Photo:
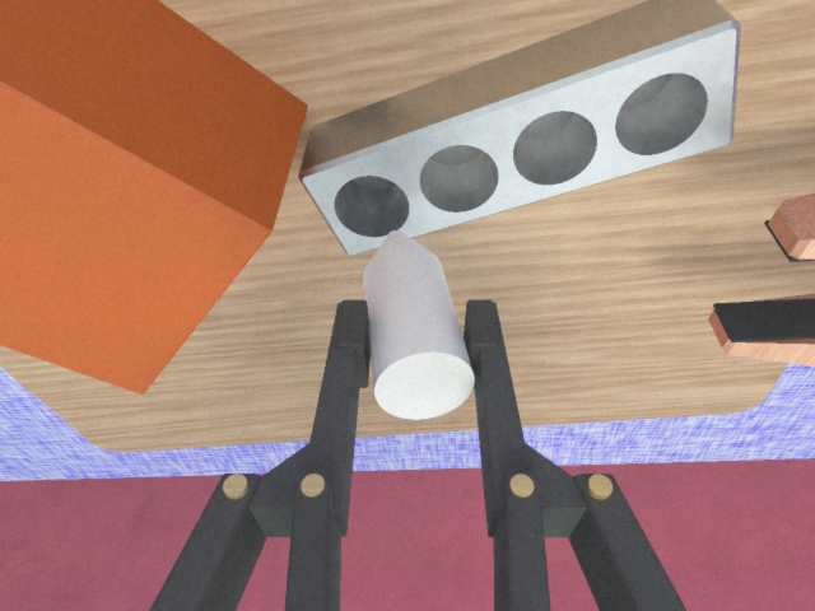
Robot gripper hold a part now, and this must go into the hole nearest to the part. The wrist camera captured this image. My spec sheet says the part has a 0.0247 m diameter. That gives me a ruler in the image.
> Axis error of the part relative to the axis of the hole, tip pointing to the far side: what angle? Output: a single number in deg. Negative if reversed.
+7

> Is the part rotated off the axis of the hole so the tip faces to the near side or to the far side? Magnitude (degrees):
far side, 7 degrees

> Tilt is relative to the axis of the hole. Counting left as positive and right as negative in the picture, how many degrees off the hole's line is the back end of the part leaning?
-7°

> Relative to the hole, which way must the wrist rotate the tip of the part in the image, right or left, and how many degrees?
Right, 7 degrees

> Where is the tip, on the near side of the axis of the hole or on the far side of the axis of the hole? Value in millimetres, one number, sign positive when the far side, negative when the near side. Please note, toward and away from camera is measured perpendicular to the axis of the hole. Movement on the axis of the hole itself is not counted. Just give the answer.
+1.9

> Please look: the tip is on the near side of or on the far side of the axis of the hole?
far side
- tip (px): [395, 238]
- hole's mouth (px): [372, 208]
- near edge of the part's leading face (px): [396, 230]
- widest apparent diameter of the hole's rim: 75 px
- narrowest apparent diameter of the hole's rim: 61 px
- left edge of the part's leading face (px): [386, 238]
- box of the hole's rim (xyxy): [334, 175, 409, 237]
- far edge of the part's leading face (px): [395, 245]
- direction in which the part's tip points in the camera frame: [-0.13, -0.65, 0.75]
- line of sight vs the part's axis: 34 degrees
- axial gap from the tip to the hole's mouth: 13.0 mm
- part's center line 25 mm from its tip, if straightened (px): [393, 290]
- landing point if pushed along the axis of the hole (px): [396, 214]
